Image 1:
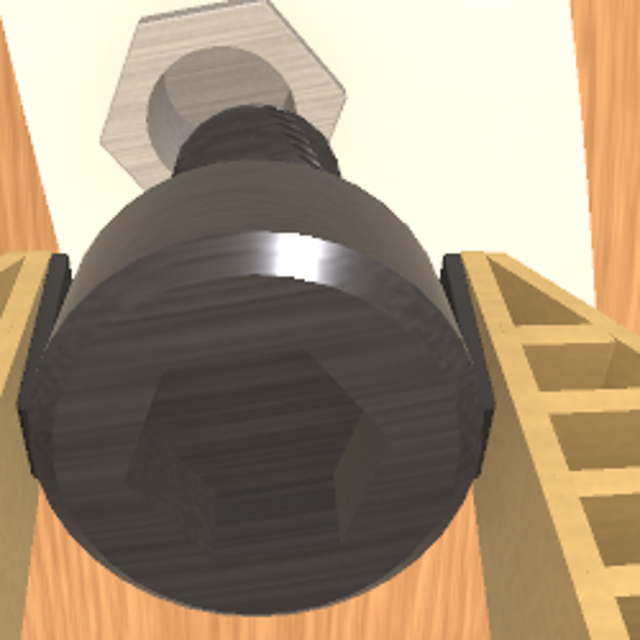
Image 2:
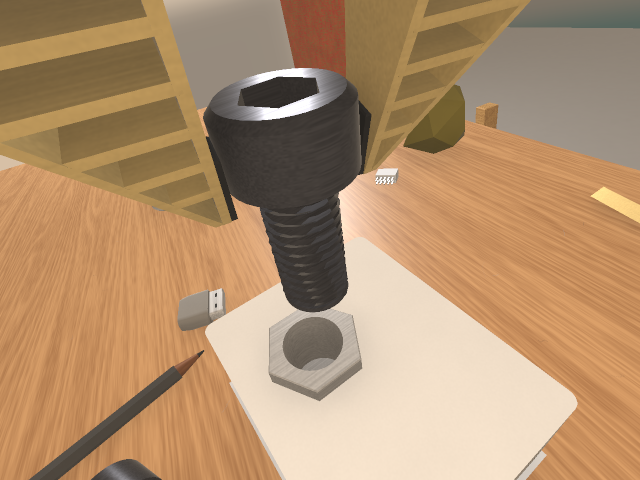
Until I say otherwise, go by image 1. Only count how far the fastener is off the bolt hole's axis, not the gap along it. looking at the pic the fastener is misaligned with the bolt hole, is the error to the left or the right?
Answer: to the right
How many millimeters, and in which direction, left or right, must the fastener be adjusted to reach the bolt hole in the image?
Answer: 5 mm, left
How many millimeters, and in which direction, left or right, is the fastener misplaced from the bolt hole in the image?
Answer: 5 mm, right
